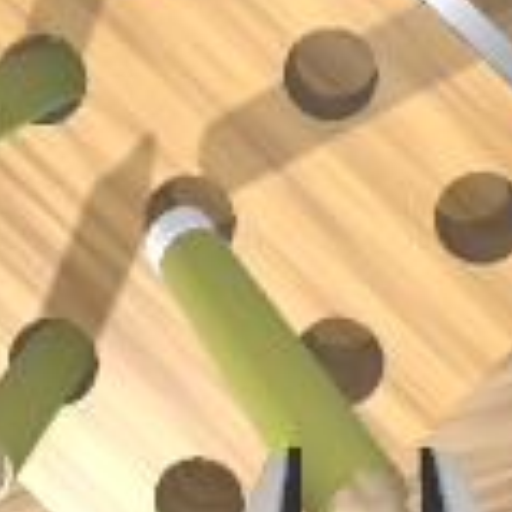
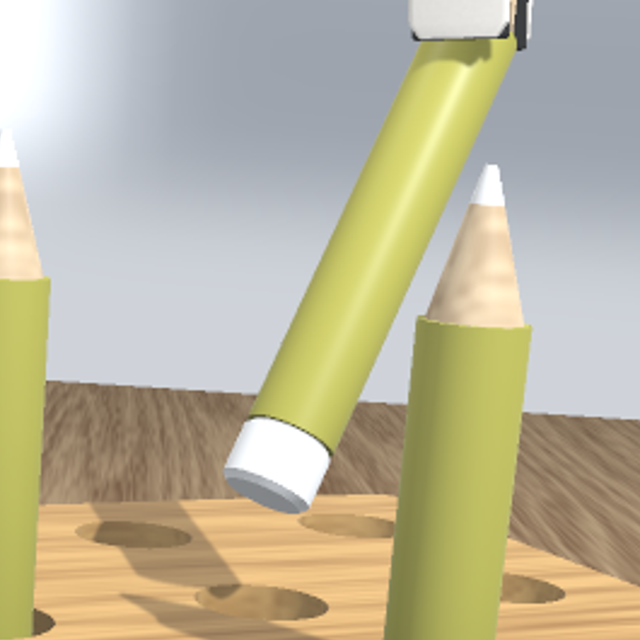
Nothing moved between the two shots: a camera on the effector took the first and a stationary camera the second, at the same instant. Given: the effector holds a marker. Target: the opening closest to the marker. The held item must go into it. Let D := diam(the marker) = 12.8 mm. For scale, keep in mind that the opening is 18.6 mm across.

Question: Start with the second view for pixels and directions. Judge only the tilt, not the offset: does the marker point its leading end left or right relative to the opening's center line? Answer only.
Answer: Left
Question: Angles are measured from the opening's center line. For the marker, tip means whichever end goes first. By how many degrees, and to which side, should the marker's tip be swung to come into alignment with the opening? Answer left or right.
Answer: 19 degrees, right
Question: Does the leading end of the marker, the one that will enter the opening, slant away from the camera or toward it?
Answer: toward
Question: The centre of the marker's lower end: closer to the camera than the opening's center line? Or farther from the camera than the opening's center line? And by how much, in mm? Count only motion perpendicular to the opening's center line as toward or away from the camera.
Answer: 1 mm farther
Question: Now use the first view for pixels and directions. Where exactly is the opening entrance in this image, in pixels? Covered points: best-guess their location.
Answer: (189, 220)
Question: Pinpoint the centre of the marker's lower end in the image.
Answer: (178, 236)
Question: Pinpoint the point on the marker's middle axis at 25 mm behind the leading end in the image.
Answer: (225, 305)
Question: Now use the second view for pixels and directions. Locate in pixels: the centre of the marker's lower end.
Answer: (262, 496)
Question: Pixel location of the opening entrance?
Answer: (261, 601)
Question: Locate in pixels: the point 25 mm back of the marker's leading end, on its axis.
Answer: (336, 334)
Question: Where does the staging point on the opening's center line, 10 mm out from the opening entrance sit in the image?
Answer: (267, 530)
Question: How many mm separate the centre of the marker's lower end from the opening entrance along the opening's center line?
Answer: 15 mm
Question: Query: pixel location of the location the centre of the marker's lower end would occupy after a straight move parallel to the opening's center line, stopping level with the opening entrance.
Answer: (254, 600)
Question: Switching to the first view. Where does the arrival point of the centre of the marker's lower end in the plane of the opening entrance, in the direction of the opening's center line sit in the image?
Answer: (191, 215)
